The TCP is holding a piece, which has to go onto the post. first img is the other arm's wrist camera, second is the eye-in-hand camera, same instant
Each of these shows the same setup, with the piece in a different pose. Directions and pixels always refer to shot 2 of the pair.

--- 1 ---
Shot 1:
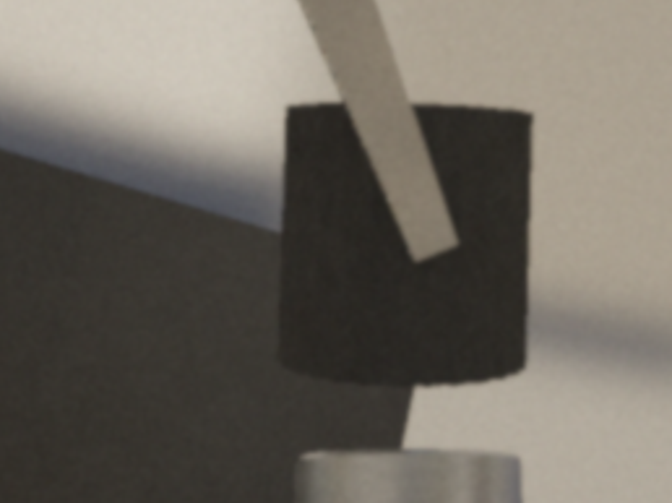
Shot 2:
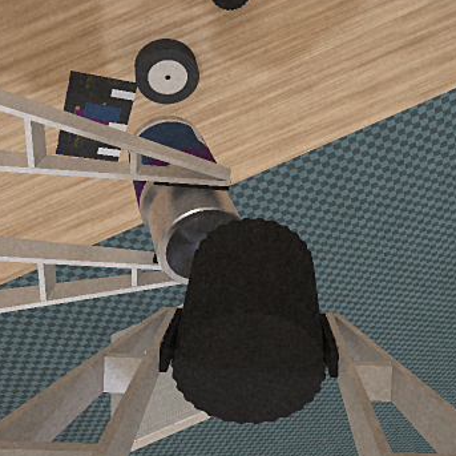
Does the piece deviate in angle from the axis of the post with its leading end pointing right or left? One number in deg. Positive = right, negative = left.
19
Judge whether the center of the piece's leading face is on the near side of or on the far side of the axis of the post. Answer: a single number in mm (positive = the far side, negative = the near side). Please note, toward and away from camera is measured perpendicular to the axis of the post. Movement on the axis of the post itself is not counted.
3
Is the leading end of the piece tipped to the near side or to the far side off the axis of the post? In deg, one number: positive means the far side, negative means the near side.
6
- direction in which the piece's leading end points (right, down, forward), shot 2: [0.00, -0.40, 0.91]

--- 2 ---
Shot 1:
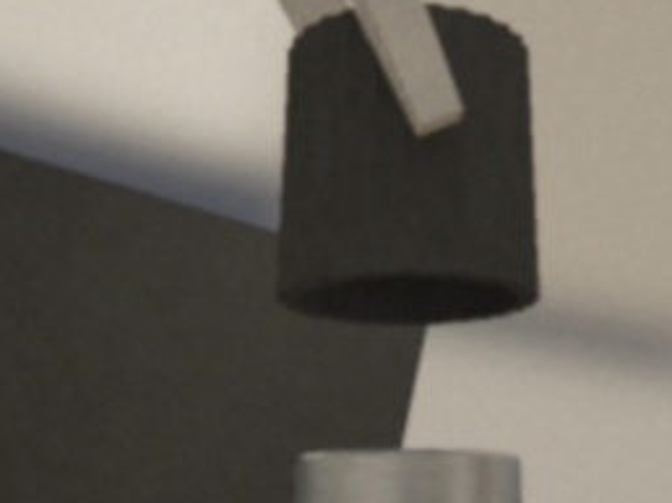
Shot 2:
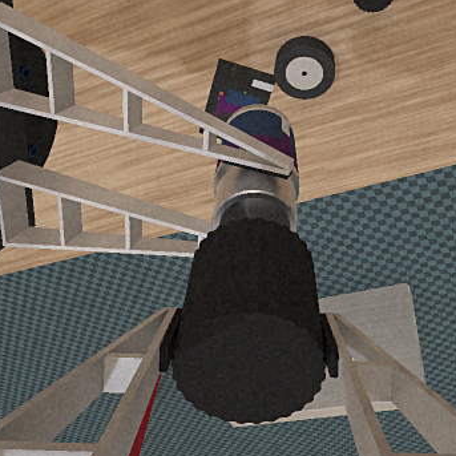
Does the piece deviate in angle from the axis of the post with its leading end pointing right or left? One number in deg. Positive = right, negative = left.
0
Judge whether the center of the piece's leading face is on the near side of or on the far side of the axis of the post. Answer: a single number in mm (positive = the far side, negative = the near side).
0
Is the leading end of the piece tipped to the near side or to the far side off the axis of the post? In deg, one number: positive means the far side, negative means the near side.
0
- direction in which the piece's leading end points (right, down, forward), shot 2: [0.00, -0.40, 0.91]

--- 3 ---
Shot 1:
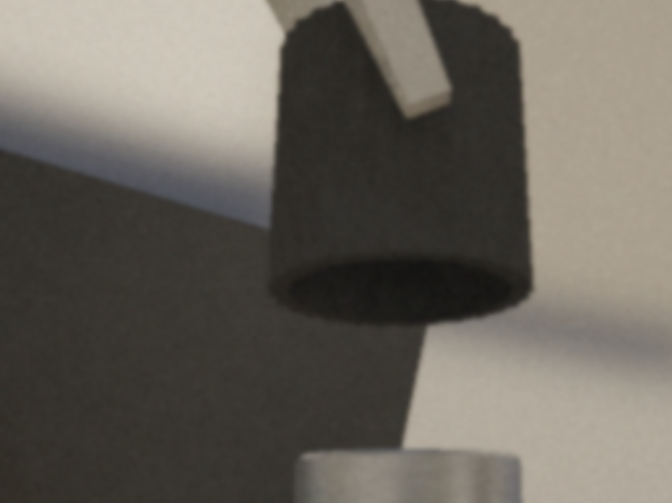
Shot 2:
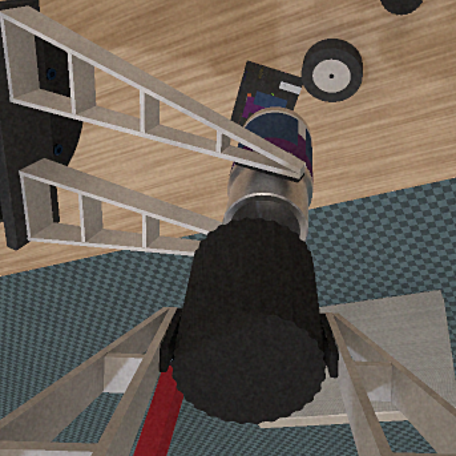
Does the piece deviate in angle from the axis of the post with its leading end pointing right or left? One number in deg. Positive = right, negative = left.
-4
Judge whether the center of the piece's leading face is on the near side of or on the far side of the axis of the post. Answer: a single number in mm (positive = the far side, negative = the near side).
-1
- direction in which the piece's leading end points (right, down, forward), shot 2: [0.00, -0.40, 0.91]

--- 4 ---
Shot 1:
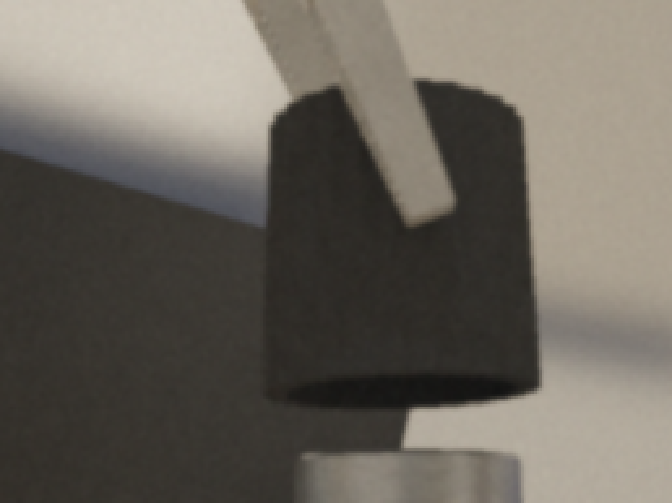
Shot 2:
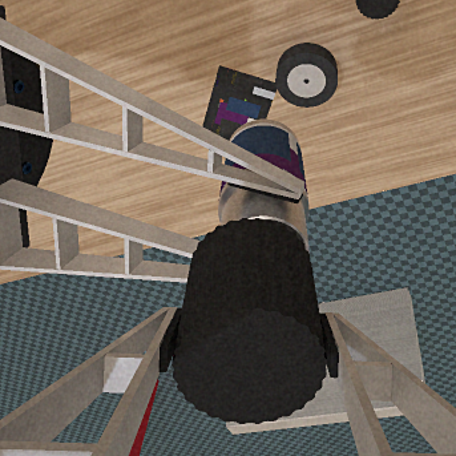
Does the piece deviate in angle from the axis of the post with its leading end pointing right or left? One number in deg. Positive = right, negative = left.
-1
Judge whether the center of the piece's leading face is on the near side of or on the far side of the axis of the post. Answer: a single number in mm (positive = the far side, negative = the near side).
-1
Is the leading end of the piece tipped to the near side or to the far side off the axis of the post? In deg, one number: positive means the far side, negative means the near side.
1
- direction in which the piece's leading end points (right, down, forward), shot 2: [-0.02, -0.38, 0.92]

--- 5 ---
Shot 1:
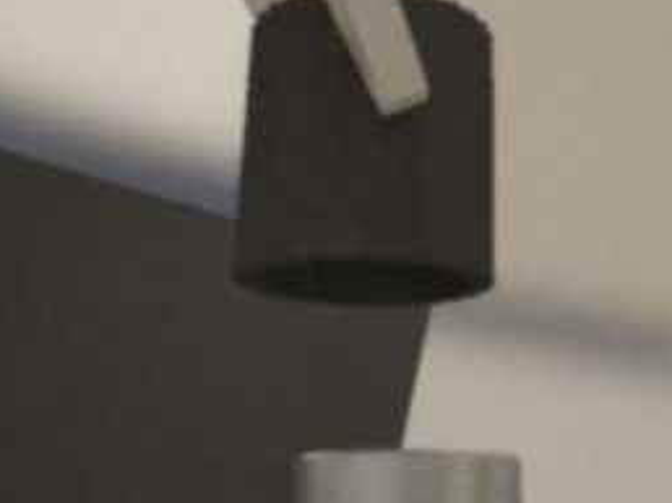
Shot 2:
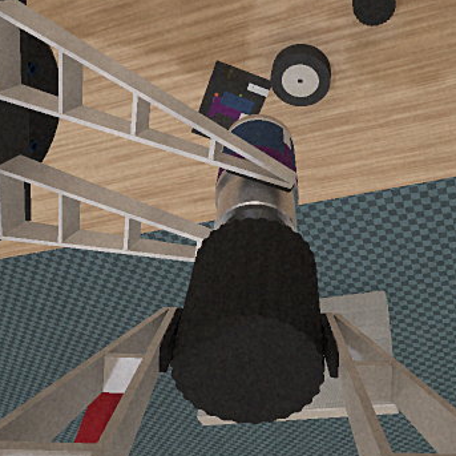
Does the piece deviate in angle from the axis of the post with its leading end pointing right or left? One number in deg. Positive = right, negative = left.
2
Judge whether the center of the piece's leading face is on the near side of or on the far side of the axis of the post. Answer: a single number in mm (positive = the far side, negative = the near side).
-5
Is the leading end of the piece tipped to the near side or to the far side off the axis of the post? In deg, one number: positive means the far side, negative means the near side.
-1
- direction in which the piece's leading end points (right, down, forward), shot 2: [0.03, -0.42, 0.91]
